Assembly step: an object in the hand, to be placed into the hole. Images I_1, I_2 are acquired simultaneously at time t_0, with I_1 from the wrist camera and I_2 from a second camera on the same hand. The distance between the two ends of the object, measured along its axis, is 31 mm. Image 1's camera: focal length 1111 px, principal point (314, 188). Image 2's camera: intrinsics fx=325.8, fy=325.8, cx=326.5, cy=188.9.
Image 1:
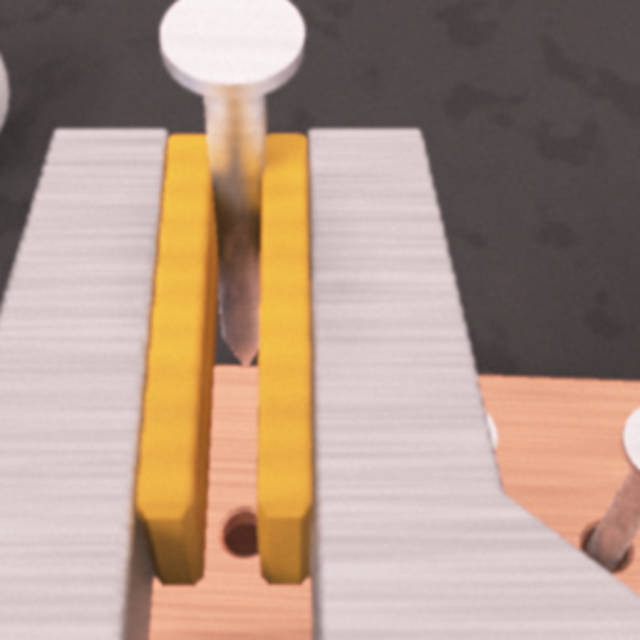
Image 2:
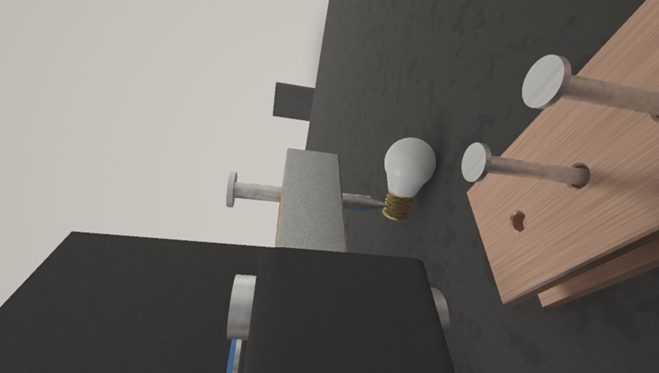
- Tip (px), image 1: (245, 363)
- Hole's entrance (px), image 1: (245, 532)
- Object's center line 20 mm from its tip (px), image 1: (238, 179)
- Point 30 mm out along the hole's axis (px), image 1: (232, 360)
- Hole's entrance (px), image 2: (517, 221)
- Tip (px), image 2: (388, 205)
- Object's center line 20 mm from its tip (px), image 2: (288, 195)
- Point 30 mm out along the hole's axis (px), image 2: (386, 207)
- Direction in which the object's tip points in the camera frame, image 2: [0.98, 0.11, 0.18]
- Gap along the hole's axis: 30 mm
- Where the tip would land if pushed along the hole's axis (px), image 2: (520, 219)
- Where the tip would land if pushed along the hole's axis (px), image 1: (255, 533)
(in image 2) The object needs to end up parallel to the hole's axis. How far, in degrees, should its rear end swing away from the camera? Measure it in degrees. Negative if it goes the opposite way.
0.8
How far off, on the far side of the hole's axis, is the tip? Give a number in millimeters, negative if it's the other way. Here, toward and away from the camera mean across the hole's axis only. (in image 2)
-1
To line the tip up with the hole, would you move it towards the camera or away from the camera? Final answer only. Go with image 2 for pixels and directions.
Away
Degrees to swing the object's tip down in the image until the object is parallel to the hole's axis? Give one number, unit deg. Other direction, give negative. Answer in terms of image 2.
0.2
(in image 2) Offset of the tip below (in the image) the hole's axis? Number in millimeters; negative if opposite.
0
